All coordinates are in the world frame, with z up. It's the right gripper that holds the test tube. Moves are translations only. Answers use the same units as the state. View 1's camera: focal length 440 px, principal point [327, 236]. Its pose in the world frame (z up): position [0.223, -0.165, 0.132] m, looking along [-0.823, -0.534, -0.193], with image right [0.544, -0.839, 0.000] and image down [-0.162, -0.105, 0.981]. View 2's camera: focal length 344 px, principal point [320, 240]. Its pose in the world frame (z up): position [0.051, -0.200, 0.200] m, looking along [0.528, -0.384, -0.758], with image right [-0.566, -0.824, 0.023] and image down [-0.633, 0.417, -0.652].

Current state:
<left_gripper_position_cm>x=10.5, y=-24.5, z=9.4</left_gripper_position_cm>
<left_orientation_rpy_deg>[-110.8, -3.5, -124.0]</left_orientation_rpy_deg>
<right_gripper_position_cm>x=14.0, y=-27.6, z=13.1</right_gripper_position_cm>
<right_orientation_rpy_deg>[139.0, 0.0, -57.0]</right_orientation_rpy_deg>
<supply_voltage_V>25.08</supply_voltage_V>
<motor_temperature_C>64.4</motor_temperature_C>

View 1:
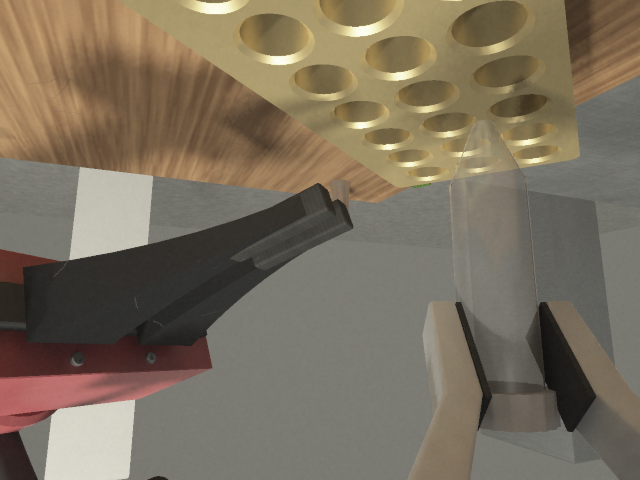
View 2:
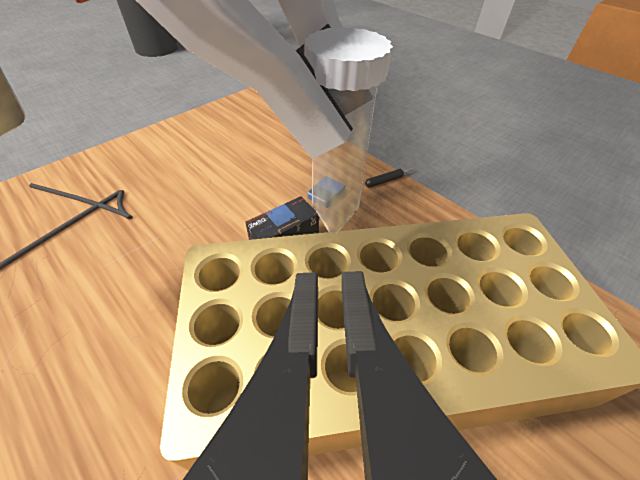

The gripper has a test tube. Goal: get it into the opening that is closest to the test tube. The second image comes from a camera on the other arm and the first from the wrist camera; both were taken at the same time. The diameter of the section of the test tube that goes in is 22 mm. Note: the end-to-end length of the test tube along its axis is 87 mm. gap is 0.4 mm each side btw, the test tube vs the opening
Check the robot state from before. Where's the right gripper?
x=14.0, y=-27.6, z=13.1
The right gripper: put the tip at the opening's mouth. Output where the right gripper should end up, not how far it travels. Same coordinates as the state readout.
x=14.4, y=-27.7, z=10.1
